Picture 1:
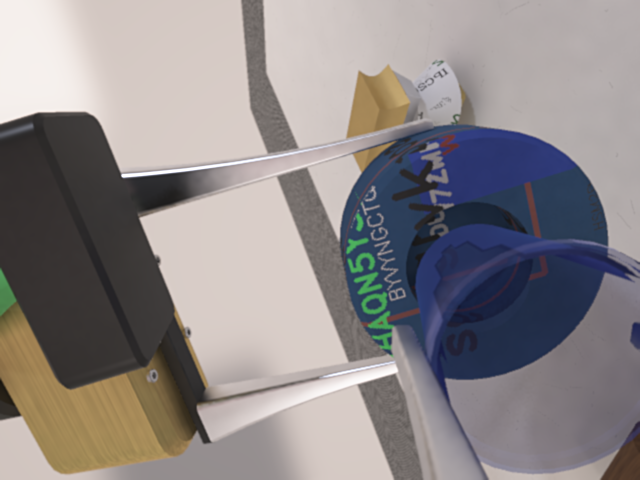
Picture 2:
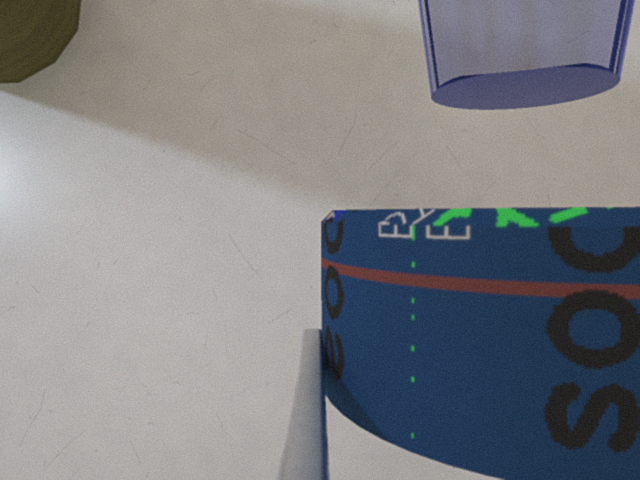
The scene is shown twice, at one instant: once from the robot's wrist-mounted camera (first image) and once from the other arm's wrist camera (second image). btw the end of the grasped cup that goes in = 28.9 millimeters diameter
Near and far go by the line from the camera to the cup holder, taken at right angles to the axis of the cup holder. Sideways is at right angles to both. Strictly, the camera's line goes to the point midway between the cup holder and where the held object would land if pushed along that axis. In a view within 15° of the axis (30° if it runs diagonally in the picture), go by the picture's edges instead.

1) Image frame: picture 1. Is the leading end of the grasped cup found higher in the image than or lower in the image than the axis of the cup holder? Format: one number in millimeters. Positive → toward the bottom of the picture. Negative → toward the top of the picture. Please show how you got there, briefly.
Leading end at (474, 281), cup holder at (469, 264)
Gap along the axis ≈ 19.5 mm
Pushed straight in, it lands at (452, 257)
Its miss has a component of 7.7 px toward the top of the picture
Scale that way ≈ 3.35 px/mm
Offset = 7.7 / 3.35 = 2.3 mm
Answer: -2.3
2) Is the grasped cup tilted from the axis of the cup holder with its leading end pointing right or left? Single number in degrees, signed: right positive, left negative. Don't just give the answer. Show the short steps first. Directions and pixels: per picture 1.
Leading end at (474, 281)
30 mm back along its center line: (525, 336)
If it were straight, that would be at (525, 336)
The difference has a component of 0.4 px left
At about 5.29 px/mm, that's 0.4 / 5.29 = 0.1 mm
Its rear end leans asin(0.1 / 30) = 0° that way
Answer: 0
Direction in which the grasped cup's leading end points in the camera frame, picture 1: [-0.02, -0.27, 0.96]
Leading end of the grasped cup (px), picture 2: (519, 92)
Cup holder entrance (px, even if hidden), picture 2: (528, 208)
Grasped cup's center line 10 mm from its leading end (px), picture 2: (520, 30)
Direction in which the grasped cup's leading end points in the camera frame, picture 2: [0.01, 1.00, 0.06]
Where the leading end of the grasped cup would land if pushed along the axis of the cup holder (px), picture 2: (517, 208)
